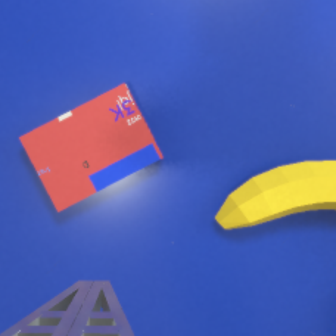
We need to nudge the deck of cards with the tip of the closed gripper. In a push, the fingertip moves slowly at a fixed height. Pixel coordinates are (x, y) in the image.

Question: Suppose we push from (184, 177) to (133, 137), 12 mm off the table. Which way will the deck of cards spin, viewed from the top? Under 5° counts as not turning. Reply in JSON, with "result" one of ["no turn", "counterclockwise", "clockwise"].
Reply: {"result": "counterclockwise"}
